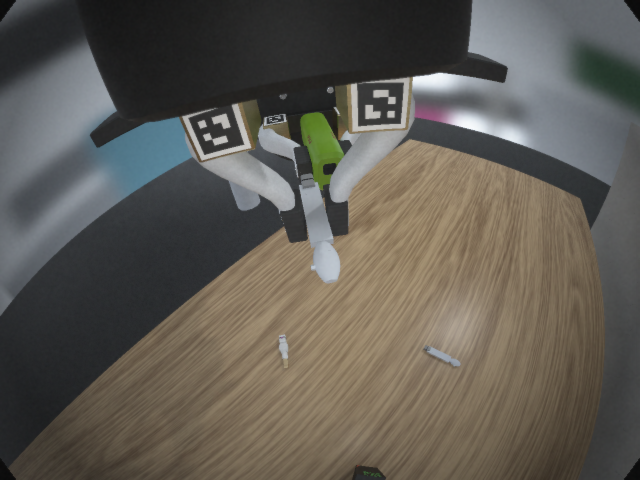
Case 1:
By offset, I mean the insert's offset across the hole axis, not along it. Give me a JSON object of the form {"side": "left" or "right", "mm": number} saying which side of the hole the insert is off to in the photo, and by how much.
{"side": "left", "mm": 12.2}
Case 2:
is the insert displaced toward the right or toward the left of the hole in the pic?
toward the left
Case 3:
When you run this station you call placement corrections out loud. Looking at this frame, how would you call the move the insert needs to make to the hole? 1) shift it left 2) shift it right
2
